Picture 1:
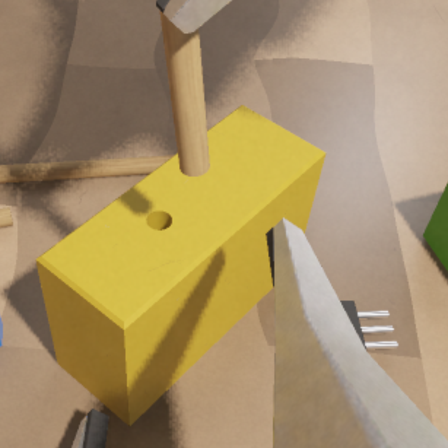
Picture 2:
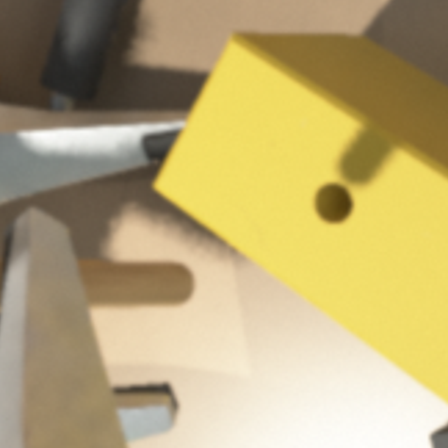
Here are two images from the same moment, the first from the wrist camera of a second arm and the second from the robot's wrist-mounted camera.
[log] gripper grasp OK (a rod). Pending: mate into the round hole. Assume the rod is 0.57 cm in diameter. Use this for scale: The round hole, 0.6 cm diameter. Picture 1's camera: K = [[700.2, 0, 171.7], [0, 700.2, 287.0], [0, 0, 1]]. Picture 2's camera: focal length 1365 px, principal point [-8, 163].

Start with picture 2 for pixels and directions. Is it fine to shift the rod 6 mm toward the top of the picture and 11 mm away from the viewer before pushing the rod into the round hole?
Not yet. That move goes the wrong way. Tilt the rod's rear end 7 degrees toward the bottom of the picture and 3 degrees away from the viewer, pivoting on its leading end. Move the rod 6 mm toward the top of the picture and 11 mm toward the viewer. Then guide it straight in.
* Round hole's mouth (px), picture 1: [159, 220]
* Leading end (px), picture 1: [194, 166]
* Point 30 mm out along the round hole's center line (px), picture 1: [160, 116]
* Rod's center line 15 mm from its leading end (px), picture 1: [187, 100]
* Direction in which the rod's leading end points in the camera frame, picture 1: [0.10, 0.63, 0.77]
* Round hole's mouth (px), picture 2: [333, 203]
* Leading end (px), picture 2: [175, 284]
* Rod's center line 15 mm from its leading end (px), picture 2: [113, 284]
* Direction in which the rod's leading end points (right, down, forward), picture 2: [0.61, 0.07, 0.79]
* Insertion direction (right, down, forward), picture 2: [0.62, -0.07, 0.78]
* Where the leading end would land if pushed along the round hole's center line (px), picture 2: [273, 258]
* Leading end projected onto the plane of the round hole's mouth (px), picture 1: [188, 257]

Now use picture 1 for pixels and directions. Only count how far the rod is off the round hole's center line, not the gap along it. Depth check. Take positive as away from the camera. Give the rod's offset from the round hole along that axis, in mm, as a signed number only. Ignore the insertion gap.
-11

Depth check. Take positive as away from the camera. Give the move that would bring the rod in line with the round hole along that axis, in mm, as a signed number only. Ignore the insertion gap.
+11
